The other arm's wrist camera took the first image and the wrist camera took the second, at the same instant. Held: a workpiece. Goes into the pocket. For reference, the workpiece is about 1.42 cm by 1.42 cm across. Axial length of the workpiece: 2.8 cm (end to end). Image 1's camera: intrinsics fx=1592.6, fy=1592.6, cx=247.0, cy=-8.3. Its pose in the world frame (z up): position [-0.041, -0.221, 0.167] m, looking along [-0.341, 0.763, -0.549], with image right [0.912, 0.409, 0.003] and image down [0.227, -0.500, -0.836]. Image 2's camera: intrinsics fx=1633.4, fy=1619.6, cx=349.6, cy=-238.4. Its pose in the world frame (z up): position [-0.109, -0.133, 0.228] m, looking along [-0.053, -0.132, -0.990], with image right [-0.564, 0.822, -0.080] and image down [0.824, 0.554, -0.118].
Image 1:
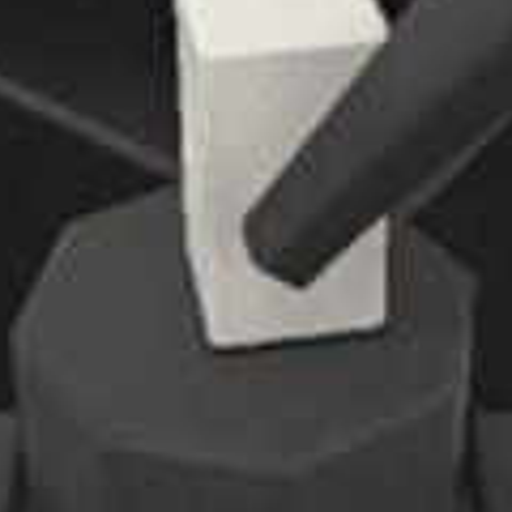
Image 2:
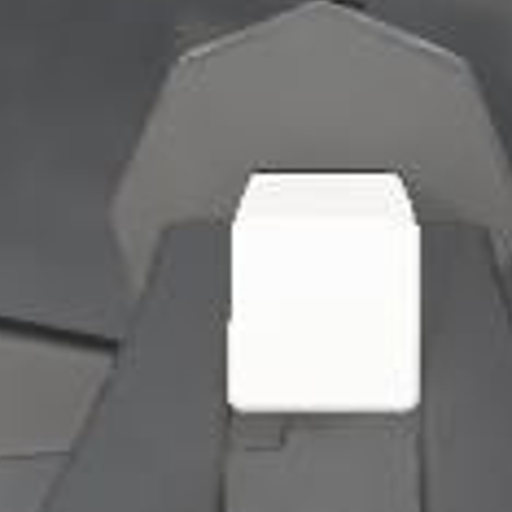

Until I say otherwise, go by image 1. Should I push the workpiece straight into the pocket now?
Yes. It's lined up and straight, so slide it straight in.
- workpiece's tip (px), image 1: (282, 286)
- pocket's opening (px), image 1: (282, 288)
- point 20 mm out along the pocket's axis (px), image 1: (282, 84)
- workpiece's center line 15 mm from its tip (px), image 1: (281, 135)
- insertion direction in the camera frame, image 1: [0.01, 0.88, 0.47]
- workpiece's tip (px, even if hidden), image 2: (324, 250)
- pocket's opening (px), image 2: (324, 251)
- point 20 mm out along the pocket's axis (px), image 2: (323, 296)
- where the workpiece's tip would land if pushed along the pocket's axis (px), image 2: (324, 250)
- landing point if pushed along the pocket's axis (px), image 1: (282, 288)
